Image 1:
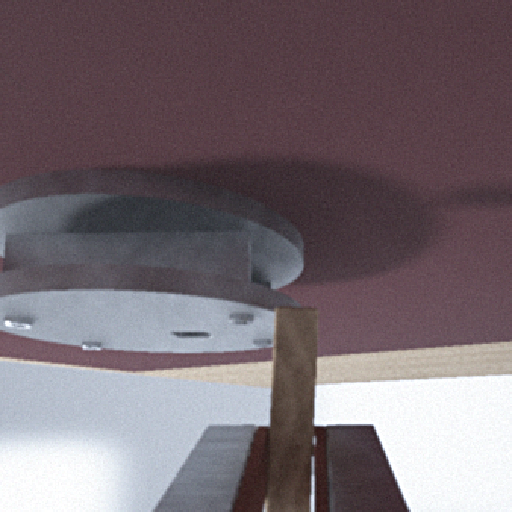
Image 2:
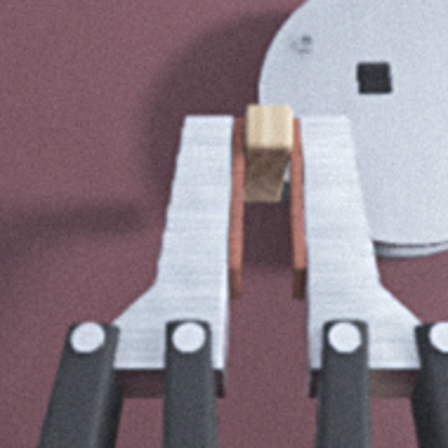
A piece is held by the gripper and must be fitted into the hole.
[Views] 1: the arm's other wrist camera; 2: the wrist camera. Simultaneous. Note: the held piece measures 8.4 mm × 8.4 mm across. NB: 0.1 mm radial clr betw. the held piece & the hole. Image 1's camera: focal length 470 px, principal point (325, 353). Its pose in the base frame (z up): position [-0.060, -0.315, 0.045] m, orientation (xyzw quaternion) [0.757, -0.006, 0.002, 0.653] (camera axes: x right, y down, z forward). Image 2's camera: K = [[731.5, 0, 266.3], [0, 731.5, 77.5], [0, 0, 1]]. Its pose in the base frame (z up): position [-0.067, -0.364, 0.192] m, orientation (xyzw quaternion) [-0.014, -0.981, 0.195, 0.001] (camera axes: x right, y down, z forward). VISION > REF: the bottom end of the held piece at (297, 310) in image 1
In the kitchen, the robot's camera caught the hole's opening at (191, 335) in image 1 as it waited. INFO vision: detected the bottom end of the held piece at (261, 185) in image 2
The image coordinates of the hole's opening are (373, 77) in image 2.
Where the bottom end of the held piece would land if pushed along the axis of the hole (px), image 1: (297, 308)
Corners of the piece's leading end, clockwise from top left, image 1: (278, 305), (315, 307), (315, 314), (280, 313)
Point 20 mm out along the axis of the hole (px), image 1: (189, 413)
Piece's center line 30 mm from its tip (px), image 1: (290, 464)
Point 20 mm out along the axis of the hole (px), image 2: (385, 43)
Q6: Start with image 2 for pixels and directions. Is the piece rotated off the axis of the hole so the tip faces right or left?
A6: Left
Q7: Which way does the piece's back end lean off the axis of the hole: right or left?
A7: Right
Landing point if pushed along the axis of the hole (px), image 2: (261, 185)
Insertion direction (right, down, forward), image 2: [0.00, 0.38, 0.92]
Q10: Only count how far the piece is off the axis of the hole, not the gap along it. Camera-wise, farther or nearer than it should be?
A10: Nearer
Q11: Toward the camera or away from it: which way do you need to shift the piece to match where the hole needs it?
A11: Away
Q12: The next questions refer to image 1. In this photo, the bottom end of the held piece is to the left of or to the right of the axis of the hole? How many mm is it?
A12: Right, 23.3 mm
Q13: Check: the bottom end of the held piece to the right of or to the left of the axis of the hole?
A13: Right
